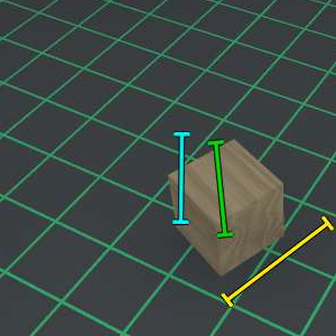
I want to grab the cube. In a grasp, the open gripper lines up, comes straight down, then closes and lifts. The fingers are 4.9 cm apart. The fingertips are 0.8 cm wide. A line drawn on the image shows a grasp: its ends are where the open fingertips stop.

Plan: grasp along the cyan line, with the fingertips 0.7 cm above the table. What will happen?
A finger hits the cube on the way in.
